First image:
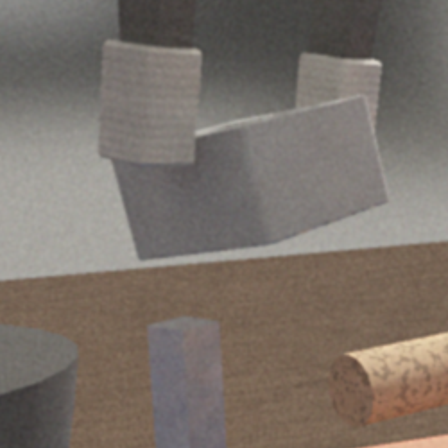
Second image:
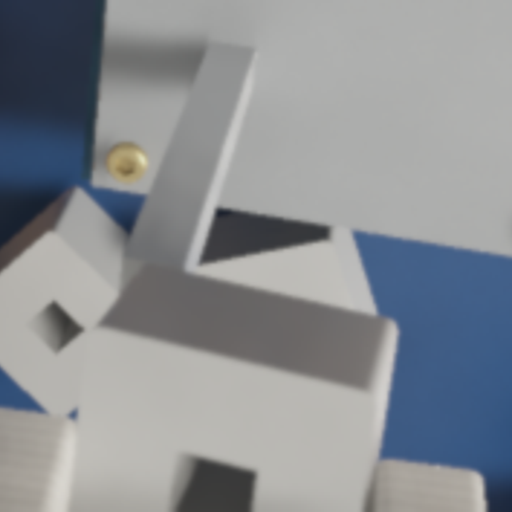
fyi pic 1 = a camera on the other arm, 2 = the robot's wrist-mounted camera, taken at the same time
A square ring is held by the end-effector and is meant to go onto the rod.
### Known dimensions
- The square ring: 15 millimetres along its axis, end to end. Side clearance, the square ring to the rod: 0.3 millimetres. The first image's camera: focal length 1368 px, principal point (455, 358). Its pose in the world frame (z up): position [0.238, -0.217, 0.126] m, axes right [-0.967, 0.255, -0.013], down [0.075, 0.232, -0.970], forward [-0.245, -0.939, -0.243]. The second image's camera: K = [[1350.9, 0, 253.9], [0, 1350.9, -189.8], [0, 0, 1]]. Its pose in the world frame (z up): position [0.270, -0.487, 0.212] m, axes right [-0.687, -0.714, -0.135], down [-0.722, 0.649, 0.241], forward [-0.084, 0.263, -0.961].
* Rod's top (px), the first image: (183, 323)
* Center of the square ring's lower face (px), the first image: (265, 231)
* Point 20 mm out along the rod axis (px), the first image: (174, 179)
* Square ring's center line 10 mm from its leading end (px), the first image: (248, 162)
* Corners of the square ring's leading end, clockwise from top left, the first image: (134, 261), (261, 218), (393, 200), (270, 245)
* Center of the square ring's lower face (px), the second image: (249, 415)
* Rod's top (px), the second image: (150, 290)
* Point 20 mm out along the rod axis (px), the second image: (106, 413)
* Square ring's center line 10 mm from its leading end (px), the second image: (225, 467)
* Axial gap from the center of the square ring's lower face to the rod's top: 11.5 mm
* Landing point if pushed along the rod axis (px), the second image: (264, 343)
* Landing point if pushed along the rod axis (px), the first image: (269, 310)

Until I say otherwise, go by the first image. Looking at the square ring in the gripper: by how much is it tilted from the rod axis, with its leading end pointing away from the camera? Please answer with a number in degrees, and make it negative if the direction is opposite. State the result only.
-3

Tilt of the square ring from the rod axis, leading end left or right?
Right

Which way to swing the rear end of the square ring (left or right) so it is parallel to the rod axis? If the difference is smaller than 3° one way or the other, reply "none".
Right

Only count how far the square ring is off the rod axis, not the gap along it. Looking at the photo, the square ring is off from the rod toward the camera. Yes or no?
No

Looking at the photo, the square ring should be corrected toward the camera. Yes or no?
Yes

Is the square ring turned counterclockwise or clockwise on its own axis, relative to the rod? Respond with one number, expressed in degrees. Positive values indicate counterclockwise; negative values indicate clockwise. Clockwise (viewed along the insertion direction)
0
